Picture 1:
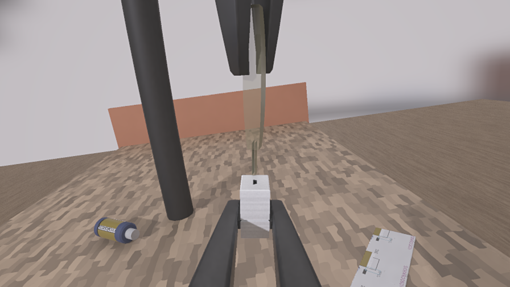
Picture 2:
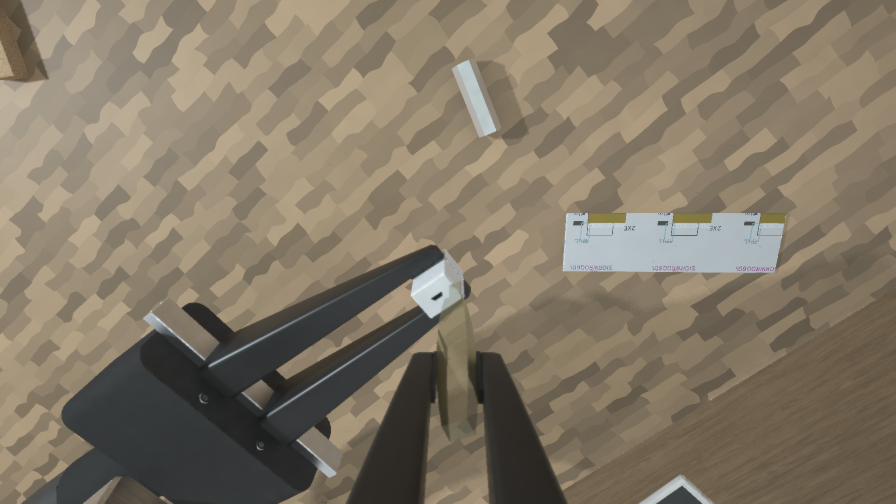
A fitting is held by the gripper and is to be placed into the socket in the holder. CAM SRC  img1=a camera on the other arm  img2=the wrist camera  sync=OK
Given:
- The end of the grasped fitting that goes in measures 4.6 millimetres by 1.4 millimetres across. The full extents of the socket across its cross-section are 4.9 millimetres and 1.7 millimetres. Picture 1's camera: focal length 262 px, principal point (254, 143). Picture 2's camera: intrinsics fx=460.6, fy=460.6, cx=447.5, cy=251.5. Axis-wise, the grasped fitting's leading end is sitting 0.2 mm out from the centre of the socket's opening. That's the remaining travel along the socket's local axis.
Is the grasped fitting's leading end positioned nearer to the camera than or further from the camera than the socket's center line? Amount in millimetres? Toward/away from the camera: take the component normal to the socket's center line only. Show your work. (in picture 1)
Picture 1: tip at (254, 174), socket at (254, 181)
Picture 2: tip at (455, 284), socket at (437, 296)
Let g be the gap along the axis, d the offset away from picture 1's camera, and s the offset to the right in picture 1
s ≈ -0.2 mm
In picture 1 it looks 3.7 mm out along the axis: 0.91 g + 0.42 d = 3.7
In picture 2 it looks -4.8 mm out along the axis: 0.48 g - 0.57 d + 0.67 s = -4.8
Solving: g = 0.2 mm, d = 8.4 mm
So: further, 8.4 mm
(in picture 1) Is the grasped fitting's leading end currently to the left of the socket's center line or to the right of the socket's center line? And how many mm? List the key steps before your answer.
Tip at (254, 174), socket at (254, 181)
Gap along the axis ≈ 0.2 mm
Pushed straight in, it lands at (254, 174)
Its miss has a component of 0.3 px to the left
Scale that way ≈ 2.19 px/mm
Offset = 0.3 / 2.19 = 0.1 mm
So: left, 0.1 mm
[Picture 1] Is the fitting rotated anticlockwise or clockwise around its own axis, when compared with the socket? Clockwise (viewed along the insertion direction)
clockwise
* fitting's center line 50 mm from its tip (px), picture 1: (254, 62)
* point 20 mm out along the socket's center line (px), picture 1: (254, 138)
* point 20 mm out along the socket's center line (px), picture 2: (435, 325)
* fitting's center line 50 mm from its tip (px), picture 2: (457, 370)
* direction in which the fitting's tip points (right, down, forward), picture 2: [0.01, -0.40, 0.92]
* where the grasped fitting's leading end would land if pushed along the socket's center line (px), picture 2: (455, 284)
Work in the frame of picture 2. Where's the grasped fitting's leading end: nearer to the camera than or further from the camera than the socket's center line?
nearer
